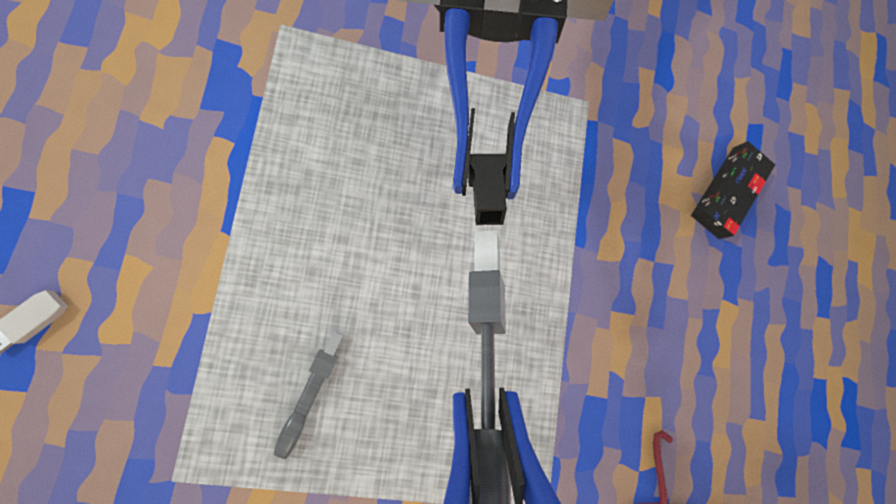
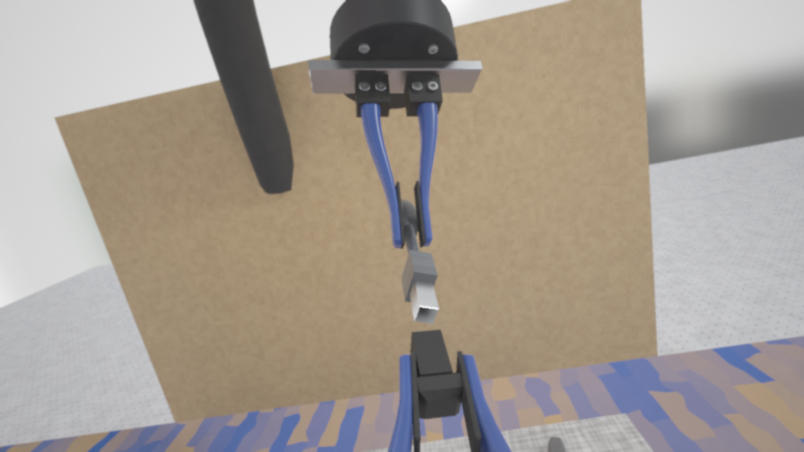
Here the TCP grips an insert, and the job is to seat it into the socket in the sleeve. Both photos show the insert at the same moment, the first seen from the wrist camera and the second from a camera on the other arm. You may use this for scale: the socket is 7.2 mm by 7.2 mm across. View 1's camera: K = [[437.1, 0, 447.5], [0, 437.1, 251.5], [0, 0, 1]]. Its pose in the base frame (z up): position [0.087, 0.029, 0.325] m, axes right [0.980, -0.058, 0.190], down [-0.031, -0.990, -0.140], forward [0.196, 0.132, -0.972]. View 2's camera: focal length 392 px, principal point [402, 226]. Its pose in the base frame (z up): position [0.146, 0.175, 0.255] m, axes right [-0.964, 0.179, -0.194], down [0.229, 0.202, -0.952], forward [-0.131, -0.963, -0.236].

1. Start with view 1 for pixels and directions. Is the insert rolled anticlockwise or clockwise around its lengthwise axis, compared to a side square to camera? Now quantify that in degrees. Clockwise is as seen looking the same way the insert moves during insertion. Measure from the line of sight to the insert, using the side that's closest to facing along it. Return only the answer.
anticlockwise, 8 degrees

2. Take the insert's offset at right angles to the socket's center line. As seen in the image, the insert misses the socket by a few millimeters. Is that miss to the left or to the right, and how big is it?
To the left, 1.6 mm

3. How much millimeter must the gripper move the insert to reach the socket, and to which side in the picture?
1.6 mm to the right

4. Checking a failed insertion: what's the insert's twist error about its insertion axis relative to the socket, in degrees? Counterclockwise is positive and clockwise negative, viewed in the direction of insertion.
13°

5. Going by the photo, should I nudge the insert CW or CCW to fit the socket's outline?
Nudge it 13° CW.

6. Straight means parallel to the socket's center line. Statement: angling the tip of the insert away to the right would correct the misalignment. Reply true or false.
false

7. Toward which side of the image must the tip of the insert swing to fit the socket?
Left

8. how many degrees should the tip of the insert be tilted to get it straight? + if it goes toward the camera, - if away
-5°

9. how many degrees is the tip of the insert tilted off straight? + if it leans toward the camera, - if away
+5°

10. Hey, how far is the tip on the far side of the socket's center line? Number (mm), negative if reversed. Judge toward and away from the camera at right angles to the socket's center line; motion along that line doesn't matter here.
-2.9

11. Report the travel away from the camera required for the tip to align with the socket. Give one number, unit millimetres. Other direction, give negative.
2.9
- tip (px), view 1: [487, 235]
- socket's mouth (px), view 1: [490, 217]
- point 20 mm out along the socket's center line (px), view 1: [495, 270]
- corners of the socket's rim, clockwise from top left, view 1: [480, 211], [502, 211], [500, 223], [479, 223]
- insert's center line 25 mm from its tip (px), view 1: [487, 310]
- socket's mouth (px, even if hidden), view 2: [425, 340]
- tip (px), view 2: [426, 315]
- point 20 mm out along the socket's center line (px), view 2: [415, 298]
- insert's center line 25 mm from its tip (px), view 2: [417, 273]
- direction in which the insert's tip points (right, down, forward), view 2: [0.09, 0.47, -0.88]
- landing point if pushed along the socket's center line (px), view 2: [431, 334]
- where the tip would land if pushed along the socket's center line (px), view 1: [485, 212]
